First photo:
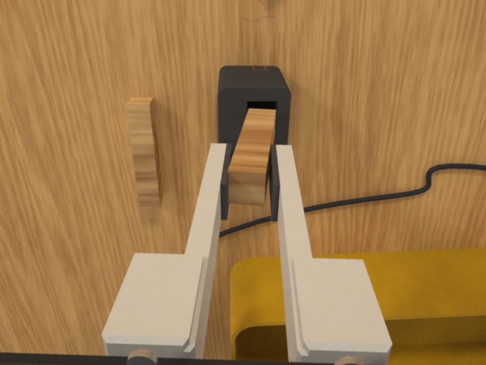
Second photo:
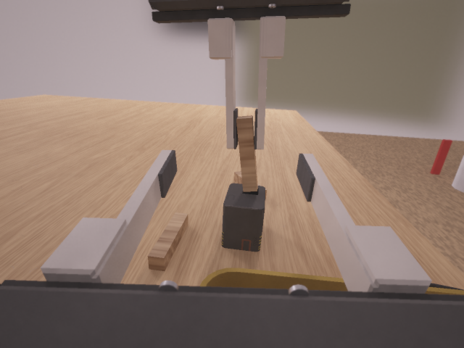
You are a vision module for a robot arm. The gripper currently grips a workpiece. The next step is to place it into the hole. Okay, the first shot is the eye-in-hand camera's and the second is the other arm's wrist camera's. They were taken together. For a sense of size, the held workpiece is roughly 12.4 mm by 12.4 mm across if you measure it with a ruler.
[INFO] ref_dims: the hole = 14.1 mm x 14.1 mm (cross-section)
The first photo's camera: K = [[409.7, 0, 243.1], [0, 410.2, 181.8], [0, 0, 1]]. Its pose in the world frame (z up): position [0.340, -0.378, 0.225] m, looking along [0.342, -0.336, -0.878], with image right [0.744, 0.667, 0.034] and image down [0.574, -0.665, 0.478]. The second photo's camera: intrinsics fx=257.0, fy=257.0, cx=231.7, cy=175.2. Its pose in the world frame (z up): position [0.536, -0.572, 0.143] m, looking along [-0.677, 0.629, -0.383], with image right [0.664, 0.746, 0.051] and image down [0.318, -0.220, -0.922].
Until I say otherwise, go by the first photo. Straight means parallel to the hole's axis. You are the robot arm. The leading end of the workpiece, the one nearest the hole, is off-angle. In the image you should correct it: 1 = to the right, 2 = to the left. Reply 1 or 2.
2
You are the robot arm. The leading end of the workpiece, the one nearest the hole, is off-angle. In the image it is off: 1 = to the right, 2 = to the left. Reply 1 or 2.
1
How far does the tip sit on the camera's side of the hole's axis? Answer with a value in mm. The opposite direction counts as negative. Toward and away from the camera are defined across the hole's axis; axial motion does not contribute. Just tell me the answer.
-1.8
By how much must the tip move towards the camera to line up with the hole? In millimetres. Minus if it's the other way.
+1.8
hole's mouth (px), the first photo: (261, 115)
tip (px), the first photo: (261, 122)
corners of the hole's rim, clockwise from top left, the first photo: (247, 101), (277, 101), (275, 129), (246, 129)
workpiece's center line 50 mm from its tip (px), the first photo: (250, 170)
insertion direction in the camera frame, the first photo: [-0.03, -0.48, 0.88]
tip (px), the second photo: (250, 188)
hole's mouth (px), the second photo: (250, 190)
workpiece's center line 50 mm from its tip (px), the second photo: (246, 133)
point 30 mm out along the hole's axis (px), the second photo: (253, 159)
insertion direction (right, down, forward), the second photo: [-0.05, 0.92, 0.38]
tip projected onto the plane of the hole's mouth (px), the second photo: (250, 191)
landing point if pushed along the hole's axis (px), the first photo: (261, 119)
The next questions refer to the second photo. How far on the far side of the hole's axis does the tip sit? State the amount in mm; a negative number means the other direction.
-1.9
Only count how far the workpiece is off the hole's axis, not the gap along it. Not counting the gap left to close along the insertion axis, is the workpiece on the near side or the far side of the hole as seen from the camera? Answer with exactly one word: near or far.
near
